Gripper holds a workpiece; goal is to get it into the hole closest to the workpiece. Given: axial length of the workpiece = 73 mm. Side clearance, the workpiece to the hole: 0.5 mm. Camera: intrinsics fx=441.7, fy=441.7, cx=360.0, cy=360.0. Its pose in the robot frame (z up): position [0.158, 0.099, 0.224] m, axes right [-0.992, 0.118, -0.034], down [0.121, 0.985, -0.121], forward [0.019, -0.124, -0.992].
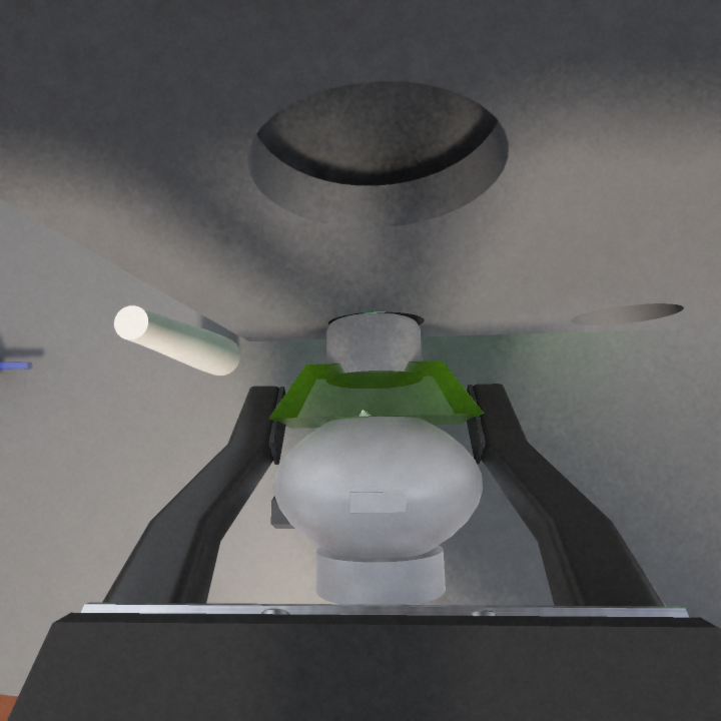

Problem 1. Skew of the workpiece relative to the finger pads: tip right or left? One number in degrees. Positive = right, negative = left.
-1.0
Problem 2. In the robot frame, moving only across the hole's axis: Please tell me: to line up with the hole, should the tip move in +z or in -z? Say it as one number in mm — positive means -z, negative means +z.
0.8
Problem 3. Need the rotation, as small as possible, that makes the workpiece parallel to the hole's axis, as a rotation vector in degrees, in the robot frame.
[-6, 1, 0]
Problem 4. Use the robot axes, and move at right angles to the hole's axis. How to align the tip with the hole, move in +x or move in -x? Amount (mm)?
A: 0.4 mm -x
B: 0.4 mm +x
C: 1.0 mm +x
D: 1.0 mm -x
D
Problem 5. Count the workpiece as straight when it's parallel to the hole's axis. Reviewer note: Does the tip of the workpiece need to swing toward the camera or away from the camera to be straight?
The tip needs to swing 6.4° toward the camera.
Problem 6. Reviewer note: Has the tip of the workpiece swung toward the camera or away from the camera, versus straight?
The tip has swung 6.4° away from the camera.
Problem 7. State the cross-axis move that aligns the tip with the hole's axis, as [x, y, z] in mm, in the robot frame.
[-1.0, 0.1, -0.8]
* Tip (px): [373, 327]
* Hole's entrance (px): [376, 323]
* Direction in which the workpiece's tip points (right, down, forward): [-0.02, -0.97, 0.23]
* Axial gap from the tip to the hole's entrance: 1.7 mm
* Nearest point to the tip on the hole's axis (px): [376, 328]
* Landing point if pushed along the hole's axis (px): [372, 322]
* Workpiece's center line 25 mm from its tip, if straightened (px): [375, 409]
